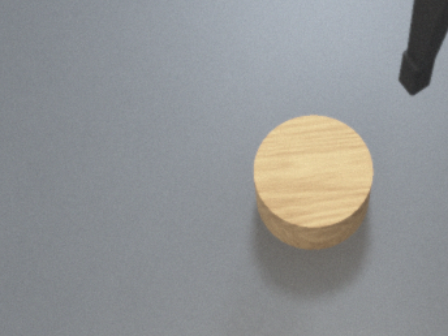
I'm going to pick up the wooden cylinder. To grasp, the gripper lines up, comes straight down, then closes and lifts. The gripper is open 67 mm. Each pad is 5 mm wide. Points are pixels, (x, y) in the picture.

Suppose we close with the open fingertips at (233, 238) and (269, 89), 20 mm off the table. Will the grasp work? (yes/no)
no
